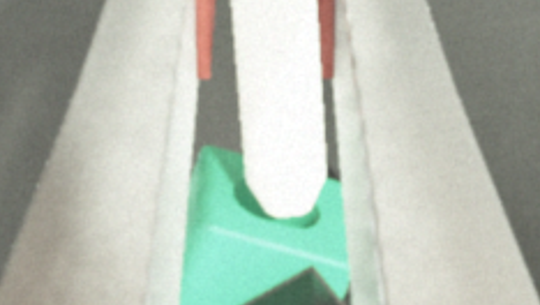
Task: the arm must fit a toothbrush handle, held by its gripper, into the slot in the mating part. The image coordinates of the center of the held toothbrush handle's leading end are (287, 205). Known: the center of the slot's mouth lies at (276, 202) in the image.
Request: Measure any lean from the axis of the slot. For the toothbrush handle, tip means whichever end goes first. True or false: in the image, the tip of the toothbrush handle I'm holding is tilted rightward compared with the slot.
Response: True
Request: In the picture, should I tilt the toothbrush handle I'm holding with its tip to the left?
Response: Yes
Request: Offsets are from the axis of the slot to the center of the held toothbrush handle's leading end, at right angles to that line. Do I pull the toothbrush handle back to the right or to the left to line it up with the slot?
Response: left
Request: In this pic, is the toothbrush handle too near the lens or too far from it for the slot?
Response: Too near
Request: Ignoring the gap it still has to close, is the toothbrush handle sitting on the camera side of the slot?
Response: Yes
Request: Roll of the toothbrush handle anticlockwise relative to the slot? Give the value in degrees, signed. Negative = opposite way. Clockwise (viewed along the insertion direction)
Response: 1
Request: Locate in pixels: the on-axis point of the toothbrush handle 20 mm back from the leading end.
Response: (277, 48)
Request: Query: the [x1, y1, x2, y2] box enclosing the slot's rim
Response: [233, 177, 320, 228]
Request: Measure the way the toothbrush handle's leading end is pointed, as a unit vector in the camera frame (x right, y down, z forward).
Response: [0.06, 0.94, 0.35]
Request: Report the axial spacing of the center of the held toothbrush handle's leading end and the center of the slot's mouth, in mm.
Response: 1.6 mm
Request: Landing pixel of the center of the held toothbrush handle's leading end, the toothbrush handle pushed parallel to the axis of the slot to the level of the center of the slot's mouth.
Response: (283, 217)
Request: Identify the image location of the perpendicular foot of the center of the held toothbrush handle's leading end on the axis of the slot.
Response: (281, 191)
